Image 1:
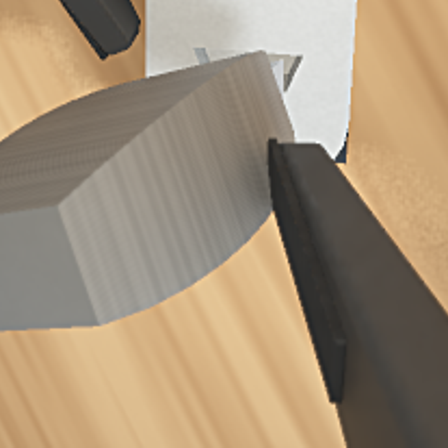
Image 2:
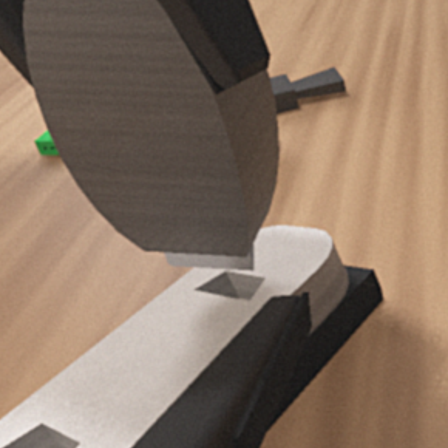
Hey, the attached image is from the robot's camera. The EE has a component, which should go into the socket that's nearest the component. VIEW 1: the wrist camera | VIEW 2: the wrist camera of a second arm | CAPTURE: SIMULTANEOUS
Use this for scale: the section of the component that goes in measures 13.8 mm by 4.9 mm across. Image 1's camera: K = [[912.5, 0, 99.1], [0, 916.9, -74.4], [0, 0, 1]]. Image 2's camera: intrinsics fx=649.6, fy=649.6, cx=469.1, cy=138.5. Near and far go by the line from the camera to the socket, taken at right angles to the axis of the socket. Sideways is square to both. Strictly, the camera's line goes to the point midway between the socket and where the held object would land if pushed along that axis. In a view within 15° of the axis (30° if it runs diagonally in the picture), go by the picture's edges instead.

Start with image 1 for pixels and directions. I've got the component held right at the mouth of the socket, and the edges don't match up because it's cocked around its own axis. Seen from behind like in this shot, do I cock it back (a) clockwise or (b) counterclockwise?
a
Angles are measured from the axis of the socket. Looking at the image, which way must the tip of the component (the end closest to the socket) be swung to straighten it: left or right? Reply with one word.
left
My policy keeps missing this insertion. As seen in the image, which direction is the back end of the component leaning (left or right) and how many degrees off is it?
Left, 19 degrees
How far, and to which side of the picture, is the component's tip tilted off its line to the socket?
19° to the right
